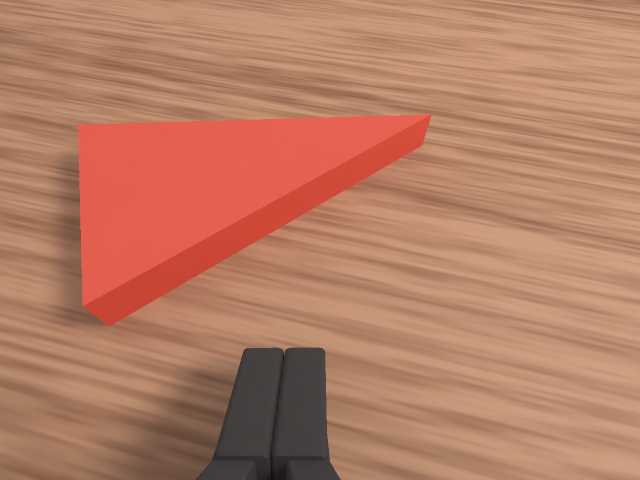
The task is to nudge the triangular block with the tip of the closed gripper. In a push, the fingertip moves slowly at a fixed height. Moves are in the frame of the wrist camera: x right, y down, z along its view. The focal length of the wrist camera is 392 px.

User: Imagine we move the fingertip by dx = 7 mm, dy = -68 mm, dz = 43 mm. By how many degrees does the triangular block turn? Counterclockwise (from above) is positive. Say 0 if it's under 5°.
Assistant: 27

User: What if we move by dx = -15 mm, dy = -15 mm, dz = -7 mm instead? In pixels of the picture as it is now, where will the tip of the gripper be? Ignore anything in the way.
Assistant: (214, 321)

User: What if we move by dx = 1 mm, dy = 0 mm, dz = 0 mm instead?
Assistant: (289, 377)

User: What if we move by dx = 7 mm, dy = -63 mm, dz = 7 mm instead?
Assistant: (316, 122)
